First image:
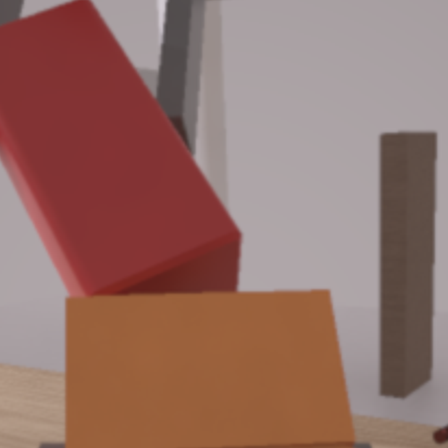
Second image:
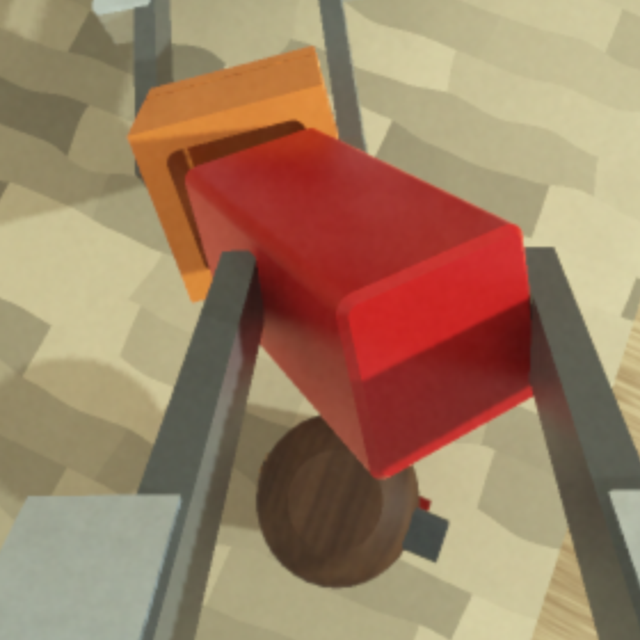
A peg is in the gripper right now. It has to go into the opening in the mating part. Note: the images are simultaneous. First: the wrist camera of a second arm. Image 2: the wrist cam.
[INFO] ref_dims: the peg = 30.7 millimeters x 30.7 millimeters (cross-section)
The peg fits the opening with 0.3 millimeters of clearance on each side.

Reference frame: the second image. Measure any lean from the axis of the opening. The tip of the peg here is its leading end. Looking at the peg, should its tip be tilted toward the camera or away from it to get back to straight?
toward
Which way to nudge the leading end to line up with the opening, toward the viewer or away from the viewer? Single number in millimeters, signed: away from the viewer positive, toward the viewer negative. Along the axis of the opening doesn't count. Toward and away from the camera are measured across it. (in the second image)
1.4
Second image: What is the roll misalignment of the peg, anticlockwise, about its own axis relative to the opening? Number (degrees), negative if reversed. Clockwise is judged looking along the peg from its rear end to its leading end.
-4
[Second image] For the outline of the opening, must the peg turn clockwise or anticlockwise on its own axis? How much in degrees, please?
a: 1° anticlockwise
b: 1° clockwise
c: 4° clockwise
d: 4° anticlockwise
d
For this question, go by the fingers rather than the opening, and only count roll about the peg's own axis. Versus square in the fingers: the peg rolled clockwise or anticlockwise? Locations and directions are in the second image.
anticlockwise
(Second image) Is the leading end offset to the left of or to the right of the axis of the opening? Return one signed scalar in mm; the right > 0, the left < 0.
3.0
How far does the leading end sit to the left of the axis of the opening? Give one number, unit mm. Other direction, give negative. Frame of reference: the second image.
-3.0
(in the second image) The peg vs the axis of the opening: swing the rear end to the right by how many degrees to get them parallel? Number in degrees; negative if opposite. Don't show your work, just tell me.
-22
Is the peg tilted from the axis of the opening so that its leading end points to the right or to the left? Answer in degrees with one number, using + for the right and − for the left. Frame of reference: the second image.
-22
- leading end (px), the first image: [172, 308]
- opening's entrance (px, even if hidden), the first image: [192, 354]
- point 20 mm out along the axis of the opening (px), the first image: [186, 265]
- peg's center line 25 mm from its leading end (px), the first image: [118, 213]
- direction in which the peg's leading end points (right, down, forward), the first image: [0.46, 0.81, -0.38]
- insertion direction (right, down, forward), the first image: [0.07, 0.89, -0.44]
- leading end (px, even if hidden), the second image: [267, 212]
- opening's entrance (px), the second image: [253, 198]
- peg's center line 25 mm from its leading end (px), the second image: [317, 251]
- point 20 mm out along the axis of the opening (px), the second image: [251, 239]
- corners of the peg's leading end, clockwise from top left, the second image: [187, 173], [313, 130], [338, 246], [221, 294]
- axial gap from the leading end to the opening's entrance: 9.9 mm
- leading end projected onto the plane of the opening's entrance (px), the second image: [267, 193]
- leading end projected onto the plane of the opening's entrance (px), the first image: [175, 354]
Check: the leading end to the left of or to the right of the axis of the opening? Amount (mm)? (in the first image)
3.3 mm left
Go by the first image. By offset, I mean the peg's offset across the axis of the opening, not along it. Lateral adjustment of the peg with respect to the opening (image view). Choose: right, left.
Right
